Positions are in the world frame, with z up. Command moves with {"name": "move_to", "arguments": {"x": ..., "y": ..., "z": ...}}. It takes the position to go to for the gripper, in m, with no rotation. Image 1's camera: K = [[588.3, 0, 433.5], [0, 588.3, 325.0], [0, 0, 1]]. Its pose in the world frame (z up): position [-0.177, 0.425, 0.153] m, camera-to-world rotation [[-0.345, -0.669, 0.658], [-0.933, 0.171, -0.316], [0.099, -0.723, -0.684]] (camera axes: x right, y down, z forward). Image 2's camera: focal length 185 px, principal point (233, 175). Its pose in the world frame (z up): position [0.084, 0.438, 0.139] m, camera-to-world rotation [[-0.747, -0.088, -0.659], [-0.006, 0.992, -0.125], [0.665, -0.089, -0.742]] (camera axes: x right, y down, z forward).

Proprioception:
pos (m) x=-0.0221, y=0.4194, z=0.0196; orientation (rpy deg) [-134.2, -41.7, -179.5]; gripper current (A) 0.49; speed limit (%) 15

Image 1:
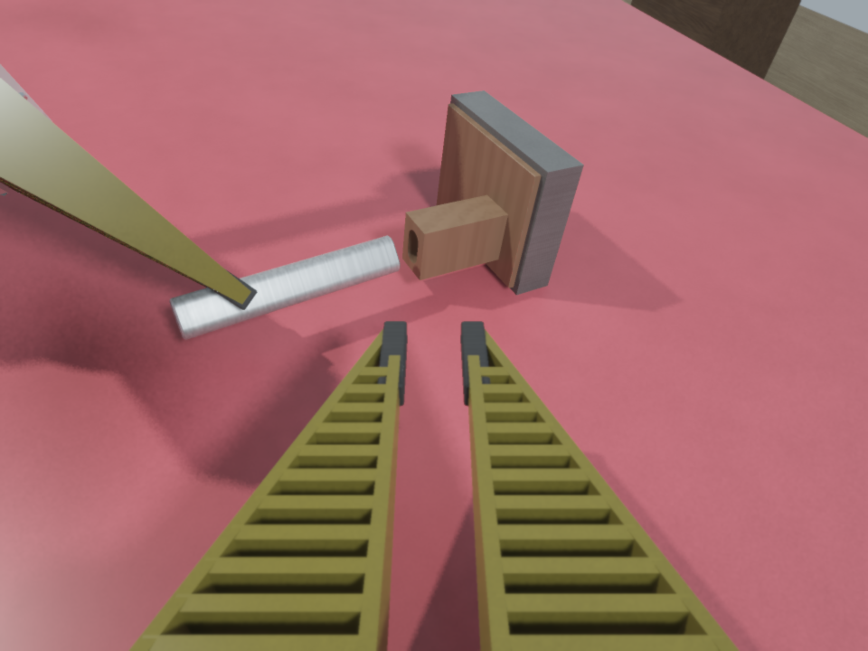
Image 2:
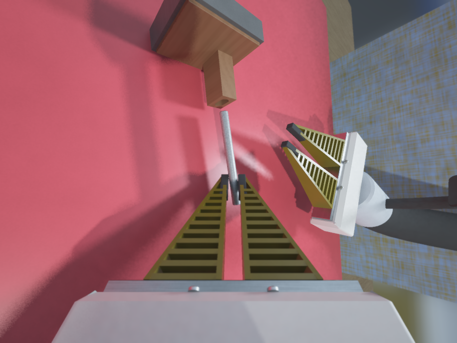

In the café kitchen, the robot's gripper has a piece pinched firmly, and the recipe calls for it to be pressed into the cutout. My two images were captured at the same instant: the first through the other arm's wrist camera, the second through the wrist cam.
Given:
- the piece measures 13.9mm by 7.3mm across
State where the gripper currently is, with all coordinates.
x=-0.0221, y=0.4194, z=0.0196
